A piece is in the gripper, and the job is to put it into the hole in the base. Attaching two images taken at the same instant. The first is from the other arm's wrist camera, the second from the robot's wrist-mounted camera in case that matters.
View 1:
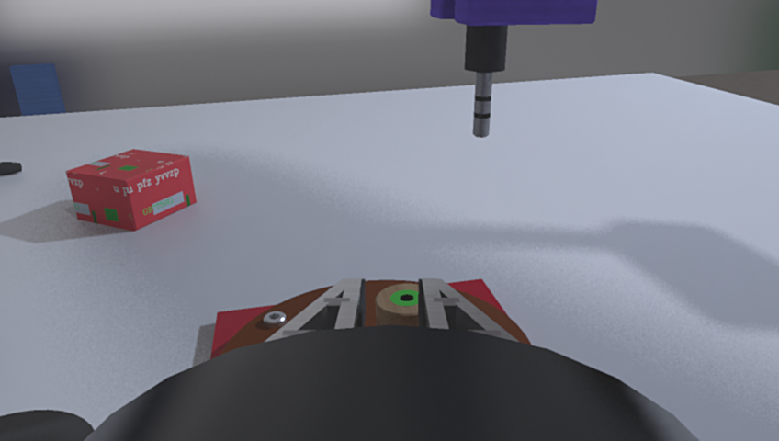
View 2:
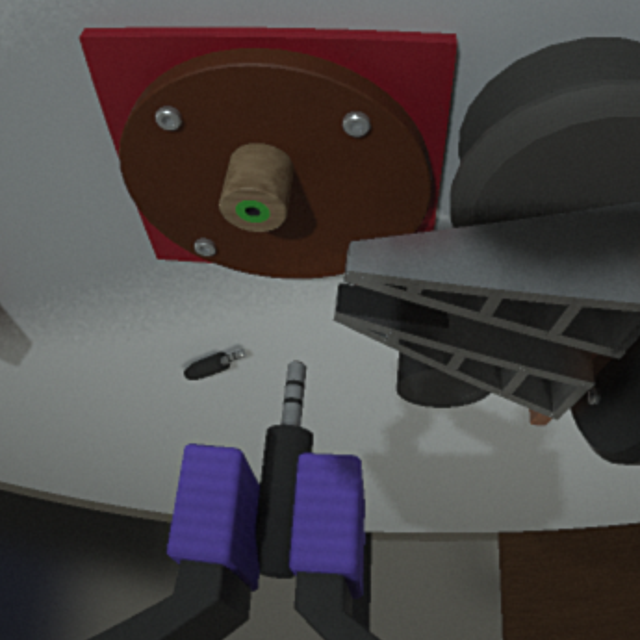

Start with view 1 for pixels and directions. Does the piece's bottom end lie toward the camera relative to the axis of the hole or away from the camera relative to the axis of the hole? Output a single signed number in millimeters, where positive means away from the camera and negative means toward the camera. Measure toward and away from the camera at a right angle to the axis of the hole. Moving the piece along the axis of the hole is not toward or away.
-12.9

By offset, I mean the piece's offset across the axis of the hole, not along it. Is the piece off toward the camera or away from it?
toward

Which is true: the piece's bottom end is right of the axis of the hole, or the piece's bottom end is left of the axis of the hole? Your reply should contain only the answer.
right

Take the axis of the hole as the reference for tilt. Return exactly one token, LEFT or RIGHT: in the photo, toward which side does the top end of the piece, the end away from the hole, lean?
RIGHT

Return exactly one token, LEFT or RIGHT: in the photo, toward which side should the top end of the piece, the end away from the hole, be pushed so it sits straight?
LEFT

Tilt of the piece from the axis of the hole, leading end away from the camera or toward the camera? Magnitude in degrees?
toward, 0.7°

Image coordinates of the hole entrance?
(406, 297)

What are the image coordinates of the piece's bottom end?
(480, 136)

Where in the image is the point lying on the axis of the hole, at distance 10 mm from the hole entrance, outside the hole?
(405, 263)

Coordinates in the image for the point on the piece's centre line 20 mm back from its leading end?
(486, 38)

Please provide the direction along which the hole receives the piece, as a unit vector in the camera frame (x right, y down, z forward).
[0.04, 0.93, 0.38]

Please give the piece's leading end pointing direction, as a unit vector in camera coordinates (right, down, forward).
[0.00, 0.93, 0.37]

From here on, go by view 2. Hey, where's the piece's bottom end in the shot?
(297, 364)

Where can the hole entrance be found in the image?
(252, 211)

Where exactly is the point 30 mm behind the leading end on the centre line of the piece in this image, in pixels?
(281, 521)

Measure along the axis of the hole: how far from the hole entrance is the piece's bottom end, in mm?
46.8 mm

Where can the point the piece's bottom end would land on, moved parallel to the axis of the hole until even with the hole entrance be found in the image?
(319, 175)

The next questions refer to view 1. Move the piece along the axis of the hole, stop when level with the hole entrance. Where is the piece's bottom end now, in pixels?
(477, 324)

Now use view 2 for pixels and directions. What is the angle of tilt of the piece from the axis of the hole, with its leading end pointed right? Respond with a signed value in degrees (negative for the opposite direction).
0.6
